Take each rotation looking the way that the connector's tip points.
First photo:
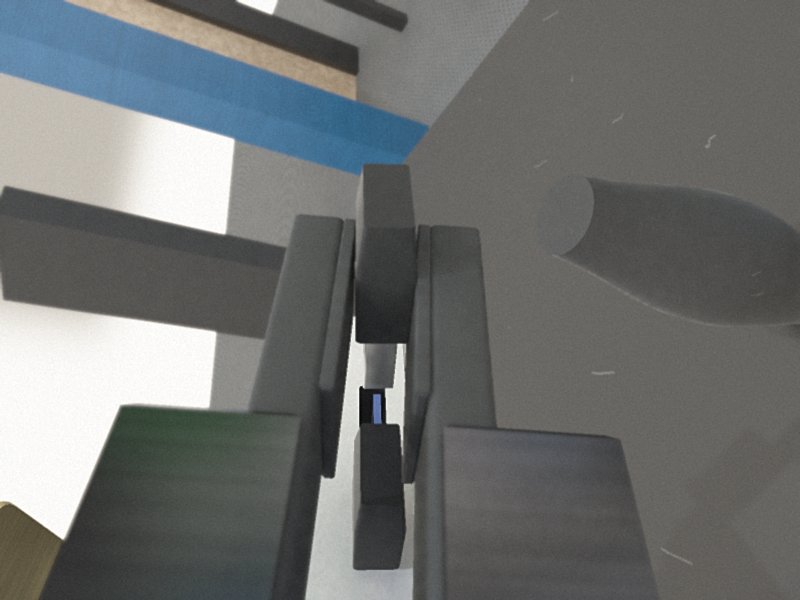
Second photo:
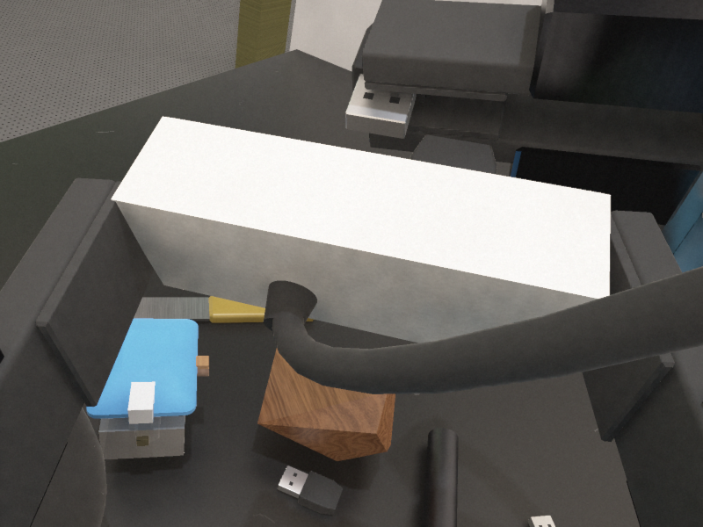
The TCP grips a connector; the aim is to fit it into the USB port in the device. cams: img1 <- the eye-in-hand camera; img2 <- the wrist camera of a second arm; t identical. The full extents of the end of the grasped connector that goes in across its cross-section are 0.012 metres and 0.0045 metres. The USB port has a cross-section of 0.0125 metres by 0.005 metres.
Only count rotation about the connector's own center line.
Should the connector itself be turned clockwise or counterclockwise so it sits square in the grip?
clockwise
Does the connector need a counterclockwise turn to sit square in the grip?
no
